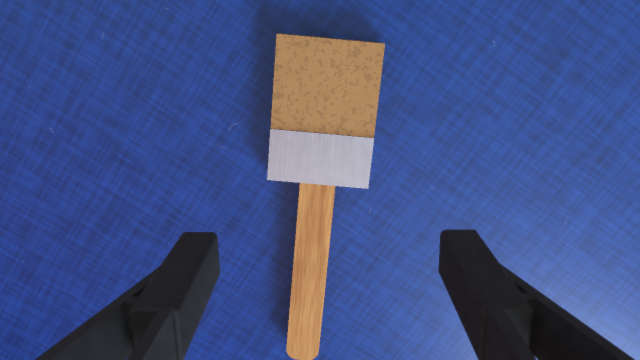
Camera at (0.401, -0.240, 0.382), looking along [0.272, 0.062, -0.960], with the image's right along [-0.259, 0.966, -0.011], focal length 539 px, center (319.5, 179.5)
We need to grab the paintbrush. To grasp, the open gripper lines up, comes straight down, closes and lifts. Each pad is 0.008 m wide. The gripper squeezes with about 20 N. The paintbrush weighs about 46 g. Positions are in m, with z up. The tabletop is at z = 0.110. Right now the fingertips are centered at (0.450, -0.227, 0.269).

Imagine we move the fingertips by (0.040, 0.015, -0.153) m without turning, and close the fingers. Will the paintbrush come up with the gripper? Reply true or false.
true
